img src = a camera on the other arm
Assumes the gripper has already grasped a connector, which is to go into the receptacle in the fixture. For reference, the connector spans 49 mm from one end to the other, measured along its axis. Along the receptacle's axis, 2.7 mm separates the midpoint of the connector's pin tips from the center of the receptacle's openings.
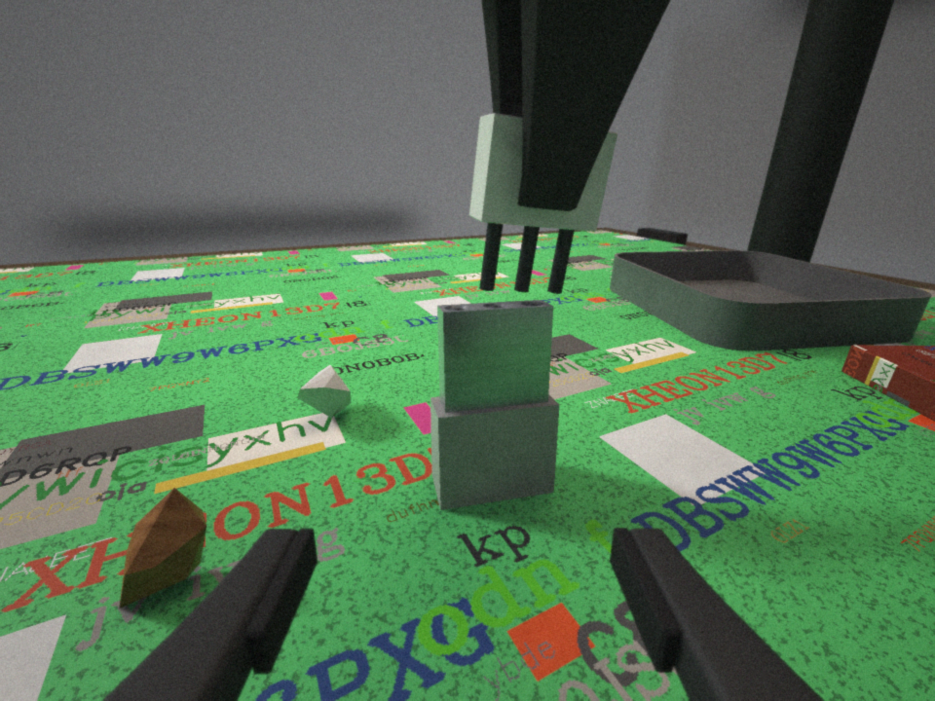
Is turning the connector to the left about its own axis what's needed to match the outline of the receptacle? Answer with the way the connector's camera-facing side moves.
yes
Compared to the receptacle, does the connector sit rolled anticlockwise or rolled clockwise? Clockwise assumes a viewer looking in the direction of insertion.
anticlockwise
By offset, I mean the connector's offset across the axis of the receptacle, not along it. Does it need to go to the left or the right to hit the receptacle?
left
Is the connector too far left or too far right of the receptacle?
right
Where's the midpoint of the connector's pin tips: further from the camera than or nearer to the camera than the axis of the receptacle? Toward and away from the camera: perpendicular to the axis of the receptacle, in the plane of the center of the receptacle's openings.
further
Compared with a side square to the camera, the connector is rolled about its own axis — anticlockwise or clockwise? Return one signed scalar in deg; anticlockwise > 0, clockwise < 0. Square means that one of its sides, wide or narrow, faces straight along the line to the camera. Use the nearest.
24
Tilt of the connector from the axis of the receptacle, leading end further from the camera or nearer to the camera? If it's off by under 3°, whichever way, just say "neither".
further
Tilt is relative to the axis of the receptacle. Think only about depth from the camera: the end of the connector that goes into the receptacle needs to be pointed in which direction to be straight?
Toward the camera
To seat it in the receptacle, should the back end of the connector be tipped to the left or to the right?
left
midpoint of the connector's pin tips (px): (521, 290)
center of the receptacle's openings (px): (495, 305)
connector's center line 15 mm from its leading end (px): (529, 244)
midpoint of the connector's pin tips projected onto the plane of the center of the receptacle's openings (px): (521, 298)
